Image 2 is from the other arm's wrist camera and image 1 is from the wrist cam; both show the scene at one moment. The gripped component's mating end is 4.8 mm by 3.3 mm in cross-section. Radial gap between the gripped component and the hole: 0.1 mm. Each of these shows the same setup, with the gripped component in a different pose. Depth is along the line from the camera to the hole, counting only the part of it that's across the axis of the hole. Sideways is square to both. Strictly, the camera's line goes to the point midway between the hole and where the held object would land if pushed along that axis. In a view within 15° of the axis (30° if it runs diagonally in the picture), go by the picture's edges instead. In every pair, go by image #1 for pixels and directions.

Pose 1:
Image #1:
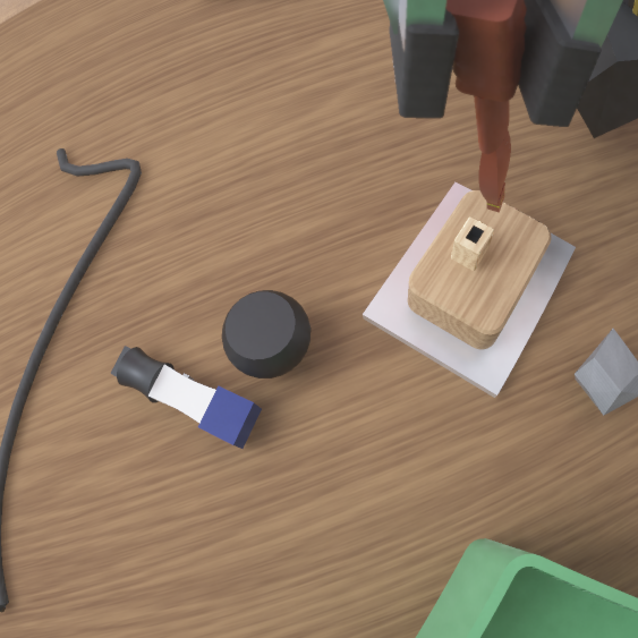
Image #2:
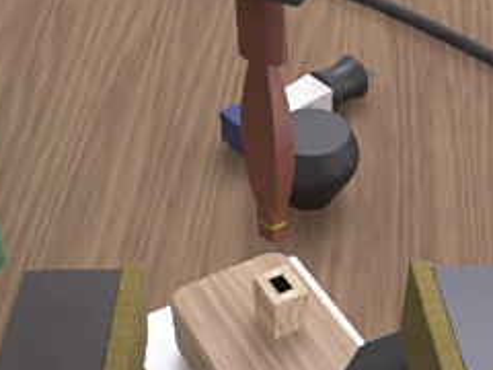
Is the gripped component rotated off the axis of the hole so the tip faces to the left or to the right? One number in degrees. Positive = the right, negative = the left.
7
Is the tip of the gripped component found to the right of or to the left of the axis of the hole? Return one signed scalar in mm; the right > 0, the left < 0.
3.0
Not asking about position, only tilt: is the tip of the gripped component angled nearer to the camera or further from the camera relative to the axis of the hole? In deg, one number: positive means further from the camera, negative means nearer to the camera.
12
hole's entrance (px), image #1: (474, 234)
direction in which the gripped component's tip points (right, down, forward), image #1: [0.27, 0.19, 0.94]

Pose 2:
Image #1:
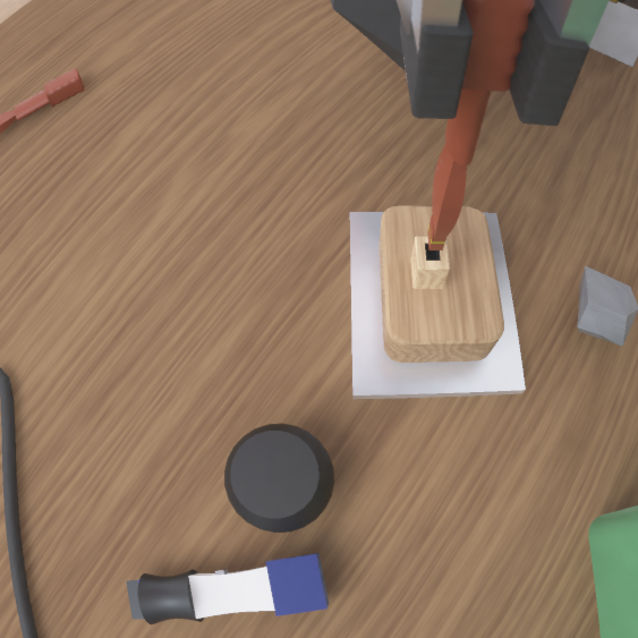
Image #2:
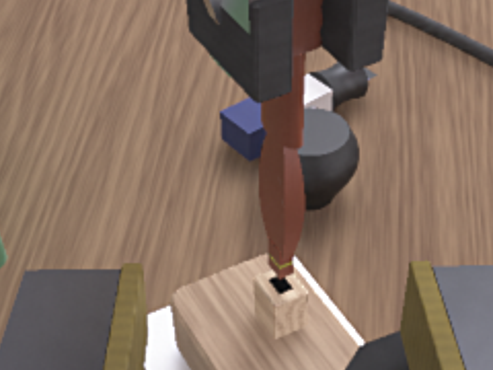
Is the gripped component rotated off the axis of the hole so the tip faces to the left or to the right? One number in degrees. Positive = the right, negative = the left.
0
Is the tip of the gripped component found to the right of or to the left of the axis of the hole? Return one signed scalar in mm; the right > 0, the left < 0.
0.0
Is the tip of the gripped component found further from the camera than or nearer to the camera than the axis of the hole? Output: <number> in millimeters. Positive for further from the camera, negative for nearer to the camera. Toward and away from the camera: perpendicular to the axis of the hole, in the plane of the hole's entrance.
0.0
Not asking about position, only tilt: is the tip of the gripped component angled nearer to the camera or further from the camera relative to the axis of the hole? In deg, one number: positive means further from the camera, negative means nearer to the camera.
0
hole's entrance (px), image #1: (432, 251)
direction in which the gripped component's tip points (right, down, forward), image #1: [0.00, 0.40, 0.92]
